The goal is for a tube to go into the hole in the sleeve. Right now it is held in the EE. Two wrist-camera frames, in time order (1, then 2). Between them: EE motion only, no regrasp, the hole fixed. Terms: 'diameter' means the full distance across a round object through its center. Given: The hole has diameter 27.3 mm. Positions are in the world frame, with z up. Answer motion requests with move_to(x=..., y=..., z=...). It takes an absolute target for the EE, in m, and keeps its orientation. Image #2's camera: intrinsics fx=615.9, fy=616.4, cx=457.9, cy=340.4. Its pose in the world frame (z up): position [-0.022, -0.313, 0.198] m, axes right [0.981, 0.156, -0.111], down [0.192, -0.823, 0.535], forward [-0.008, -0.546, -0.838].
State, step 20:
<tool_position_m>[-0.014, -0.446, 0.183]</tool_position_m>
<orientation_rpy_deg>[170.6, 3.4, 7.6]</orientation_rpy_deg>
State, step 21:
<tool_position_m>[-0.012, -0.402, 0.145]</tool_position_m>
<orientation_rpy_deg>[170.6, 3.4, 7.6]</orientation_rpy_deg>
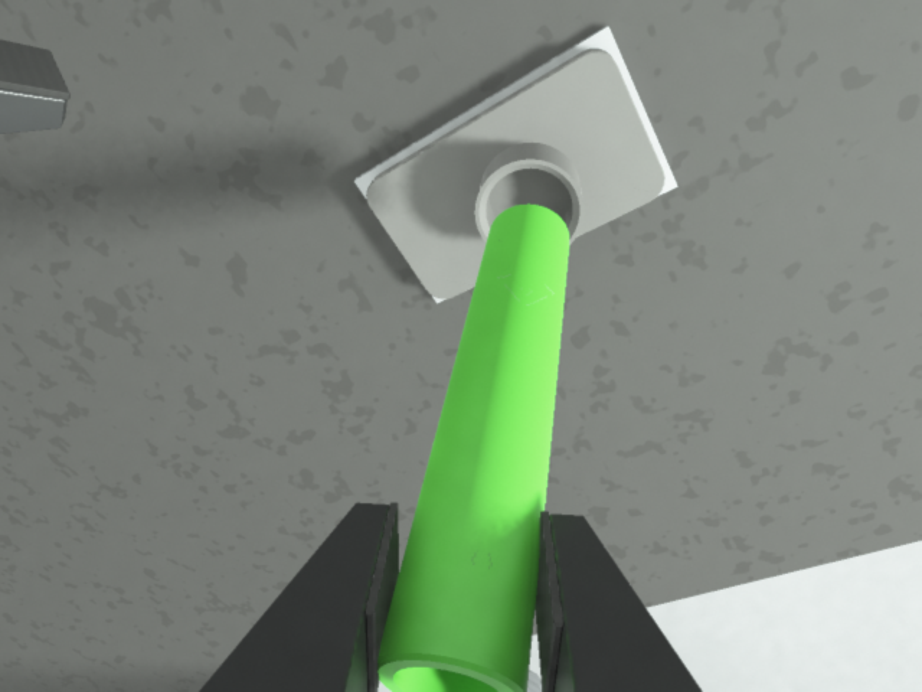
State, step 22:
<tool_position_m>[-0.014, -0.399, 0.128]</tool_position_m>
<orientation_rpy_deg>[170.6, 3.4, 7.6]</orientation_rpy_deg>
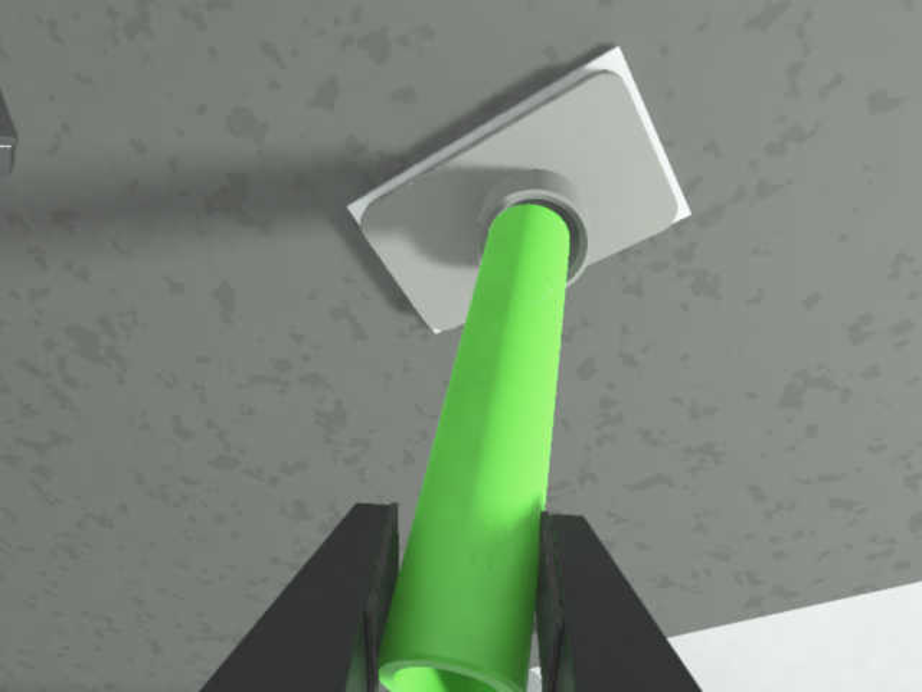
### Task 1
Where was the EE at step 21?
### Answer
[-0.012, -0.402, 0.145]

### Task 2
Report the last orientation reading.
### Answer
[170.6, 3.4, 7.6]
